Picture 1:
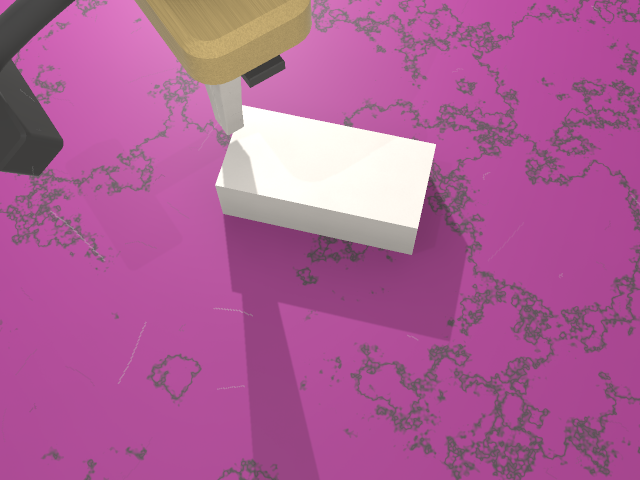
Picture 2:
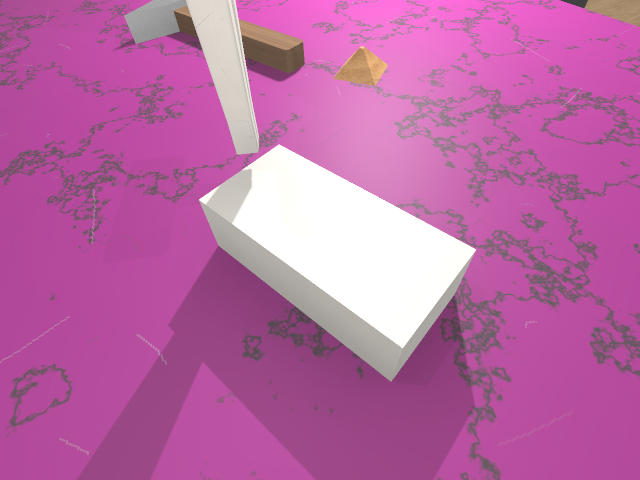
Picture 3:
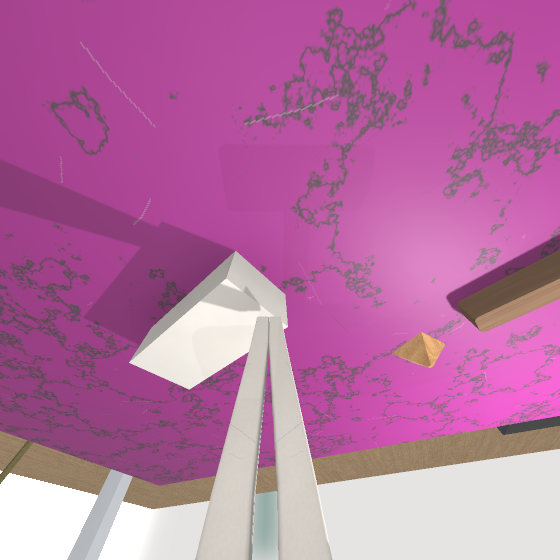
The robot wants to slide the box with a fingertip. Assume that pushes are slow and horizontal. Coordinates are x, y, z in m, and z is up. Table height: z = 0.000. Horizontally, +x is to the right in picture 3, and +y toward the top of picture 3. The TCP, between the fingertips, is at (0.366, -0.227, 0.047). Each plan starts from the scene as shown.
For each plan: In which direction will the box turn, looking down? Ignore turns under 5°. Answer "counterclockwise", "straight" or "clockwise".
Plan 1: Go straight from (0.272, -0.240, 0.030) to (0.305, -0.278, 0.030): counterclockwise
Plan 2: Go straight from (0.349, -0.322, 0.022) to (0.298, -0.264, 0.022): clockwise
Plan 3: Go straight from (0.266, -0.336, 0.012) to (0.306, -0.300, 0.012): counterclockwise
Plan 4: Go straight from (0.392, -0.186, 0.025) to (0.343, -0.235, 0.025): straight
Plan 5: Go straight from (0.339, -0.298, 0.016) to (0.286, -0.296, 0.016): clockwise
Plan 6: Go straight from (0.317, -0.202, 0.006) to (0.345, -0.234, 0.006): clockwise
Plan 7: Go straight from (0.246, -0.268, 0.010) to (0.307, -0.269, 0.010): counterclockwise
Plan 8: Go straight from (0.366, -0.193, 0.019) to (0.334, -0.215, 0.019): counterclockwise
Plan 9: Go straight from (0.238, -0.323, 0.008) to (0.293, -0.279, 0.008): straight
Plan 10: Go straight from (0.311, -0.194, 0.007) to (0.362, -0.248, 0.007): clockwise
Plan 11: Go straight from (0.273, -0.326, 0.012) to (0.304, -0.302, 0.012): counterclockwise
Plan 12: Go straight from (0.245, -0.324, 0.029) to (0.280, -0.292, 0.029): straight
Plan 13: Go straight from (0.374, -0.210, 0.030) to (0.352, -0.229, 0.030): straight
